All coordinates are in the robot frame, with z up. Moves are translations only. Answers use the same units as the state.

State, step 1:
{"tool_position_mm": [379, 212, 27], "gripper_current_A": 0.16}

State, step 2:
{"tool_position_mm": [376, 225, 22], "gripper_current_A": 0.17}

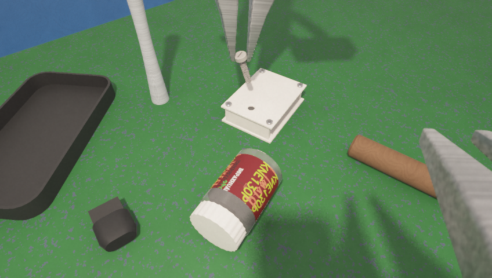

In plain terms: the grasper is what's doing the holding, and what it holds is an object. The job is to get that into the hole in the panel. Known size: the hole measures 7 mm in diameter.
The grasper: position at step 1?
[379, 212, 27]
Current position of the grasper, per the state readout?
[376, 225, 22]
